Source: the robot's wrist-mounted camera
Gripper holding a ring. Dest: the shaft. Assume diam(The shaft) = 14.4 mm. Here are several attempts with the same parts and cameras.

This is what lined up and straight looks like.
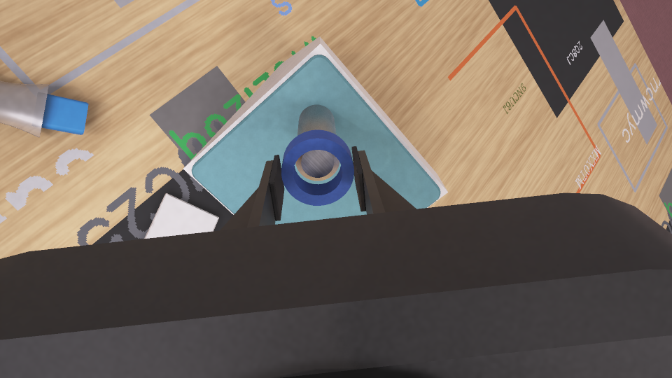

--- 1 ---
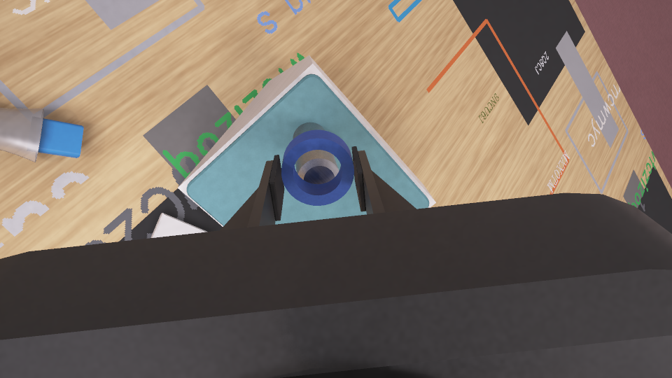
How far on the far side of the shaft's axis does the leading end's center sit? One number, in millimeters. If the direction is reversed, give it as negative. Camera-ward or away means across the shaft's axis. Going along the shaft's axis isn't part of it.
-7.5
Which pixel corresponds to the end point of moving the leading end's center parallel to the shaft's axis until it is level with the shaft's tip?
[316, 159]

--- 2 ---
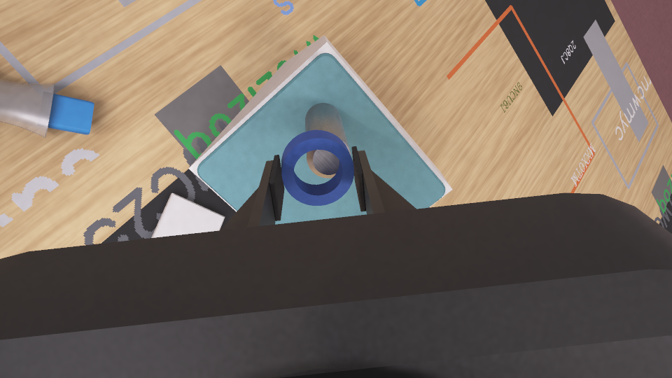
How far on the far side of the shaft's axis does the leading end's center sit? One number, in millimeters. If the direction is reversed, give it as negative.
0.3
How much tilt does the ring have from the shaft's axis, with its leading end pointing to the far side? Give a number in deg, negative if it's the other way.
0
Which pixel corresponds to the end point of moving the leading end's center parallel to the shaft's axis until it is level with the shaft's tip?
[316, 162]

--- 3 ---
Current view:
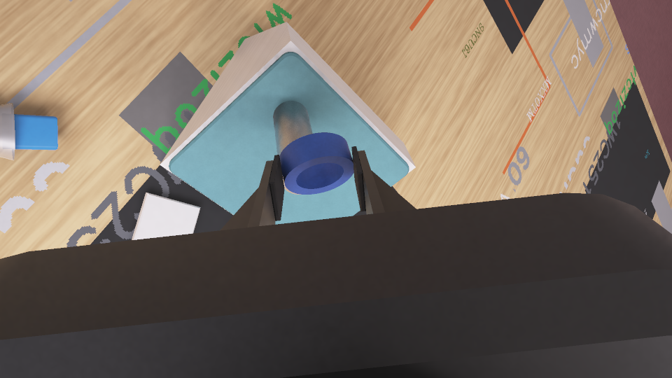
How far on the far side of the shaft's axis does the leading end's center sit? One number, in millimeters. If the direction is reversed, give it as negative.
-13.4
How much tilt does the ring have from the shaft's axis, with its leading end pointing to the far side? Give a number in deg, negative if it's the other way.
-25
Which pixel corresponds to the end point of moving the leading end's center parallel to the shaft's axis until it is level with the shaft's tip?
[311, 145]

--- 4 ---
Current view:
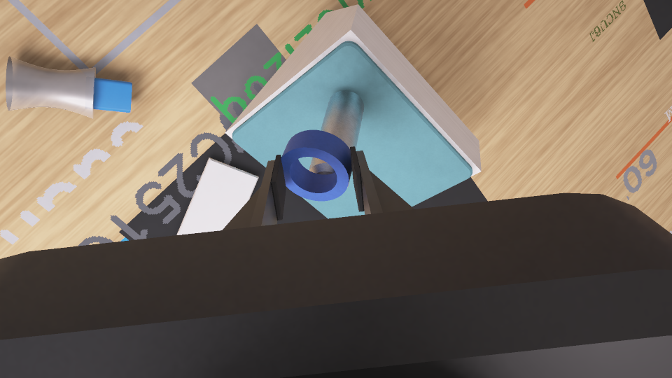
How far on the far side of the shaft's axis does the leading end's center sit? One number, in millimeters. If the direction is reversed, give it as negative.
-11.6
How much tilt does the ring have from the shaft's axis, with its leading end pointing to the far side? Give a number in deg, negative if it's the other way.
-1
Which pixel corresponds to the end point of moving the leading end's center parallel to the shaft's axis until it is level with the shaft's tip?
[320, 154]

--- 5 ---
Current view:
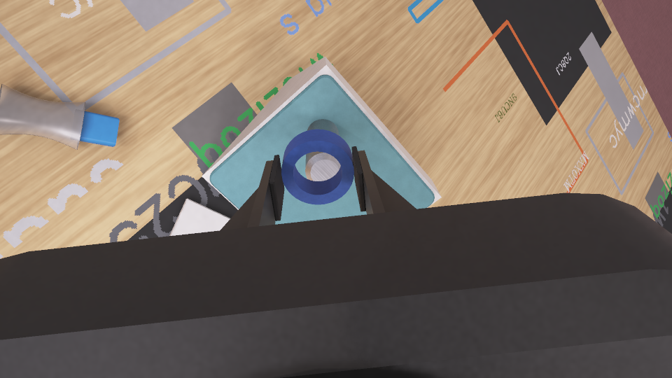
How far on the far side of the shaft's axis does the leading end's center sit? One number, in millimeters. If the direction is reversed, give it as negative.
-12.3
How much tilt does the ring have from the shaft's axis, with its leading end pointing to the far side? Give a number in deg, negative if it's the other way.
-6
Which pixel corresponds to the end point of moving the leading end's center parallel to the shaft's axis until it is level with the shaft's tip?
[317, 141]

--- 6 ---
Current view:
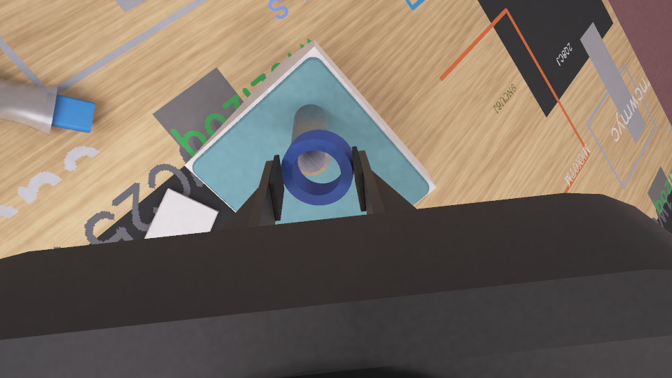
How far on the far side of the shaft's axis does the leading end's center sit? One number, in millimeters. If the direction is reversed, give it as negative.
-2.9
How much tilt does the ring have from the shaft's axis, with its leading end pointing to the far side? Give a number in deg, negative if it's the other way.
-2
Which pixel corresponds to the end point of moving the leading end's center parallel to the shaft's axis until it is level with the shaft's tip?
[320, 150]

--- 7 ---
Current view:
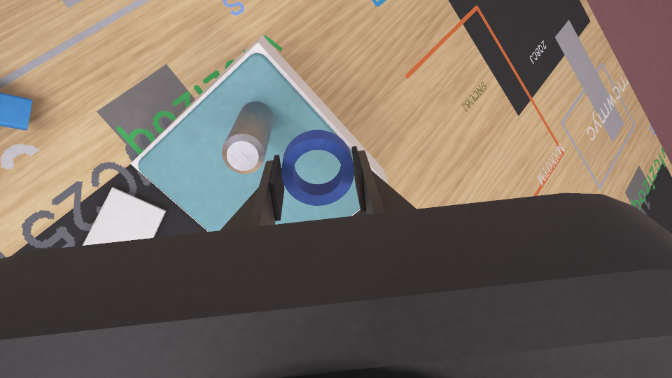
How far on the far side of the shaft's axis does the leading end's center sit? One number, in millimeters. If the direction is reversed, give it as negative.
-5.6
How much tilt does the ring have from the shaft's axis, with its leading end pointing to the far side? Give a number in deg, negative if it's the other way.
0
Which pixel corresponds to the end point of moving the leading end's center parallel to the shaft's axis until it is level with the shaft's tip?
[317, 153]
